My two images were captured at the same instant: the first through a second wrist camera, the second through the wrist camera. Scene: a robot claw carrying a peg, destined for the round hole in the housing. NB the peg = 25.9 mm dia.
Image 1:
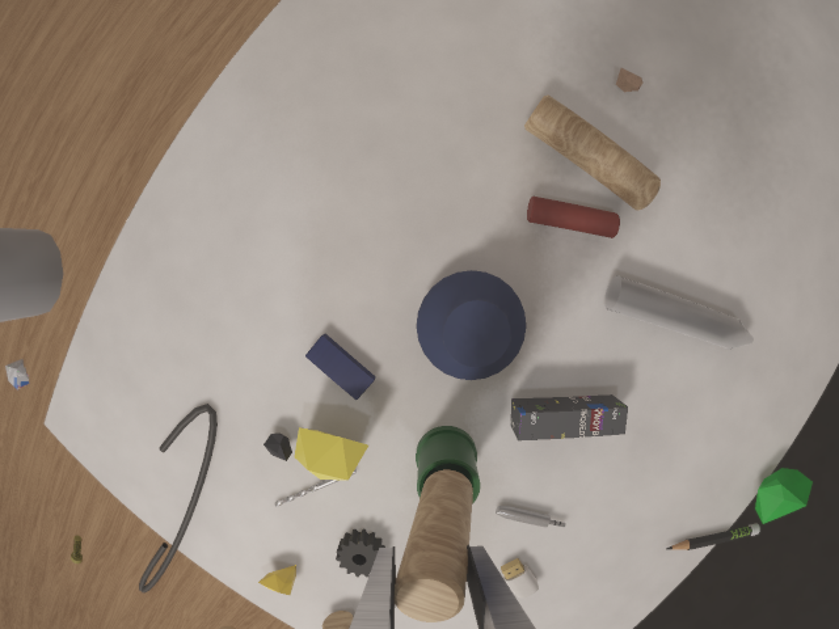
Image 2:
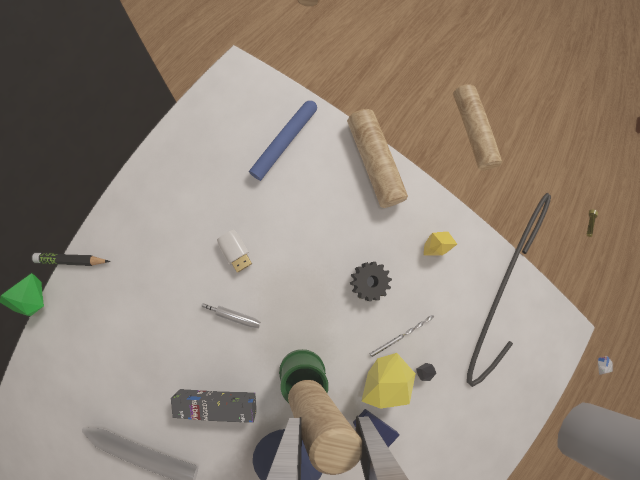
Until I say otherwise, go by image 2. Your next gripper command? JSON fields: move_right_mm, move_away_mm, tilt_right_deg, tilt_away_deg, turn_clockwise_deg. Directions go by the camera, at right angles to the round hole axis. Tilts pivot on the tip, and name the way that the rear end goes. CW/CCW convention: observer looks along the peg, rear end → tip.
{"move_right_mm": -0.2, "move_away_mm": -4.0, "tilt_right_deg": -6, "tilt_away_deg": -1, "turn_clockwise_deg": 0}
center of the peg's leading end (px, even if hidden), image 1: (448, 490)
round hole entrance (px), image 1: (448, 487)
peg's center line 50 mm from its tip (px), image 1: (438, 544)
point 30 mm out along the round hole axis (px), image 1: (450, 515)
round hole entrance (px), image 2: (304, 387)
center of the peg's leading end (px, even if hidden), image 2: (306, 396)
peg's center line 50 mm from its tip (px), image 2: (321, 424)
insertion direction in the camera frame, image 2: [-0.09, 0.12, 0.99]
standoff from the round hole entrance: 10.2 mm
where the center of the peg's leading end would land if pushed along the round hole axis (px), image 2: (305, 392)
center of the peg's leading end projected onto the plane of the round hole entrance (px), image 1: (447, 481)
